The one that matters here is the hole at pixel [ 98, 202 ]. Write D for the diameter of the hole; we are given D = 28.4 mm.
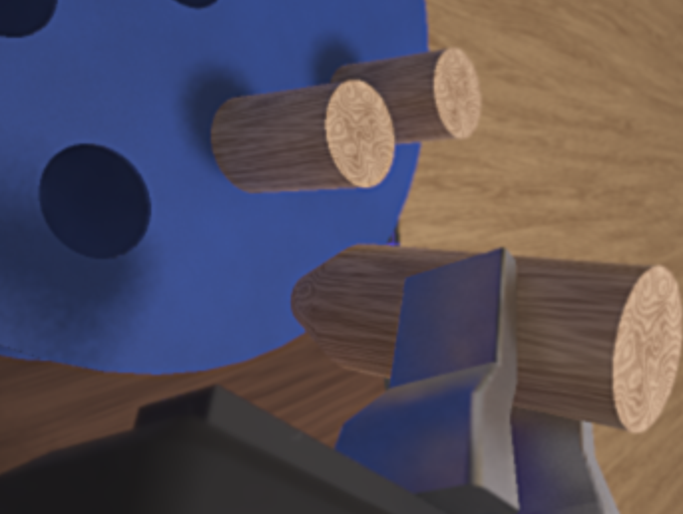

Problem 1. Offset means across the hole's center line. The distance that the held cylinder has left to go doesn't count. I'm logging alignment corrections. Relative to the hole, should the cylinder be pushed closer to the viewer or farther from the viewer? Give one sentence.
It should be pushed closer to the viewer.
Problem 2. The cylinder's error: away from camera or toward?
Away from the camera.
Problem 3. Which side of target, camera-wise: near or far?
Far.
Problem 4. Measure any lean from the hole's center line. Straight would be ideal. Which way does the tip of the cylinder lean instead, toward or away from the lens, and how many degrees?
Away from the lens, 5.3°
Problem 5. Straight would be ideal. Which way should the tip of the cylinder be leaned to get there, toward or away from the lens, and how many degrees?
Toward the lens, 5.3°
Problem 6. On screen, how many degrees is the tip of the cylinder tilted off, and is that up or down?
3.1°, up
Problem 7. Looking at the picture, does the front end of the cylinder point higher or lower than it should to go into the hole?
higher
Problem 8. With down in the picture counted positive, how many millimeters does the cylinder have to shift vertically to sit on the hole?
-23.3 mm
